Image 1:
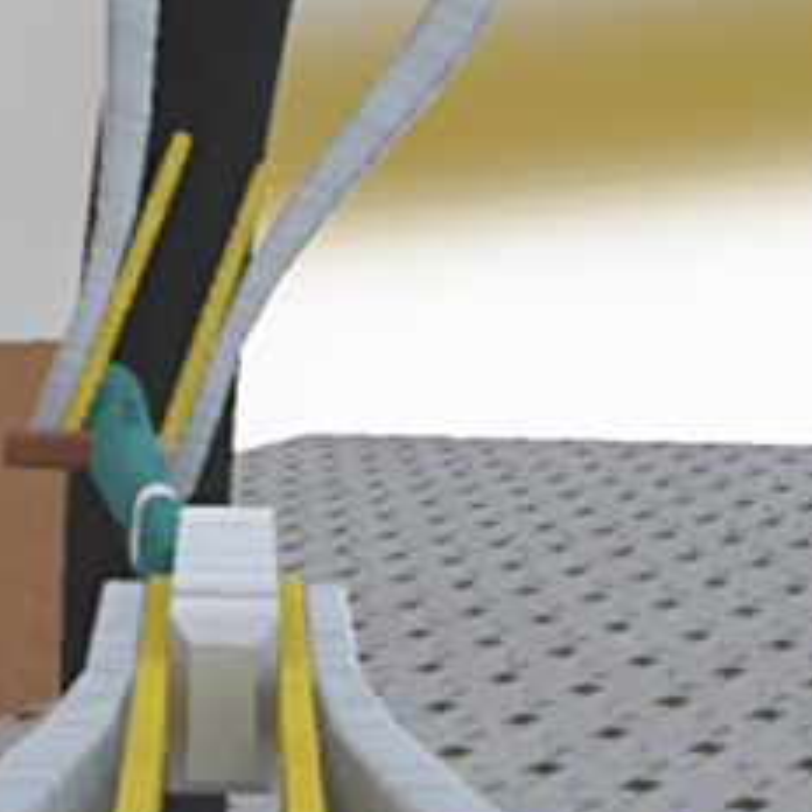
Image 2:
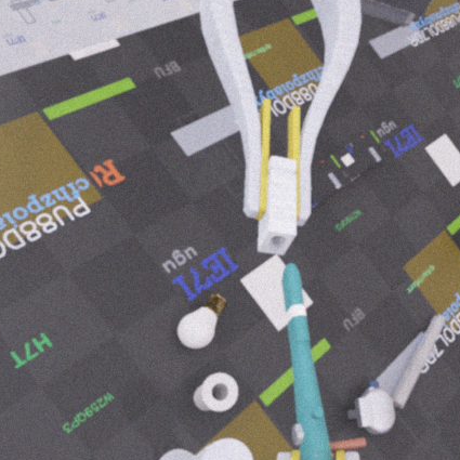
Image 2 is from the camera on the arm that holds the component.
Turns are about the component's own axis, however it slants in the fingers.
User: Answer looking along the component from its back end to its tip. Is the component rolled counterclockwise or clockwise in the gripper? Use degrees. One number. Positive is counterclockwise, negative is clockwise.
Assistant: -16.8
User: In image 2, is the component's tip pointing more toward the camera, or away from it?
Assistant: away
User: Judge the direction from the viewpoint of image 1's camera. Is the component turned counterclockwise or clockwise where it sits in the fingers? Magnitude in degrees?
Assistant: 16.8° counterclockwise
